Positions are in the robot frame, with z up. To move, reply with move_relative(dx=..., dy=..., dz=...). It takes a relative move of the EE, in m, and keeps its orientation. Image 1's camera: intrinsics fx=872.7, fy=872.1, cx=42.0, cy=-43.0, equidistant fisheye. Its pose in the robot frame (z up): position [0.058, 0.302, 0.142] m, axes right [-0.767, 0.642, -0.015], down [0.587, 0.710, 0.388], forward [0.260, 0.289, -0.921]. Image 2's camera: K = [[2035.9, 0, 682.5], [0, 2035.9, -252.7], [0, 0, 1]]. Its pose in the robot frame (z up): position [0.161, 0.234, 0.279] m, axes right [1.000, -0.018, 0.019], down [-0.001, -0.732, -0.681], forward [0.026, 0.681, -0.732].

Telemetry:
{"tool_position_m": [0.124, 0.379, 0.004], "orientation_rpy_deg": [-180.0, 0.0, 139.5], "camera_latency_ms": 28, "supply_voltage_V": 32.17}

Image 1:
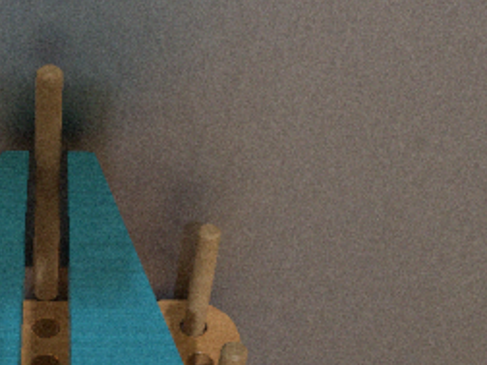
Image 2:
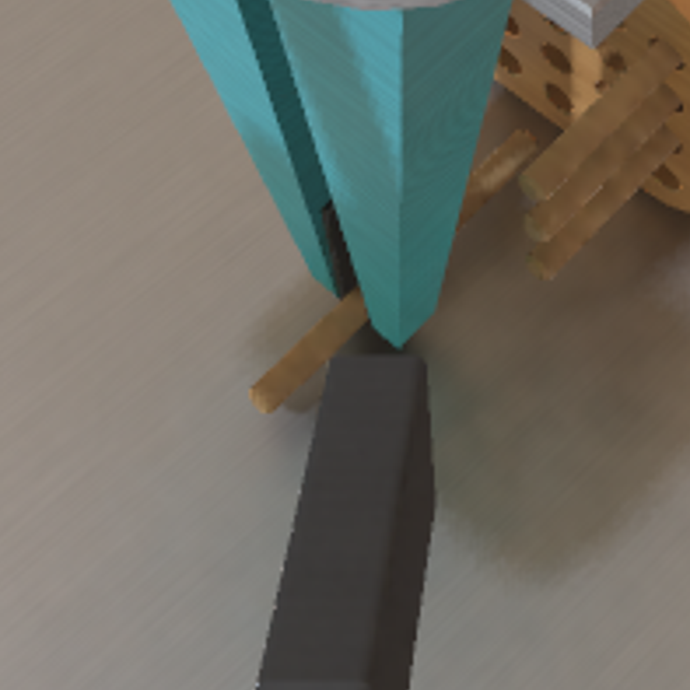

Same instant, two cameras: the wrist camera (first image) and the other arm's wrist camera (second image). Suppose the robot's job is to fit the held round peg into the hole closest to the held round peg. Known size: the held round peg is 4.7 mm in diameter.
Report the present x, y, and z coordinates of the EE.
[0.124, 0.379, 0.004]
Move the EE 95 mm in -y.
move_relative(dx=0.000, dy=-0.095, dz=0.000)
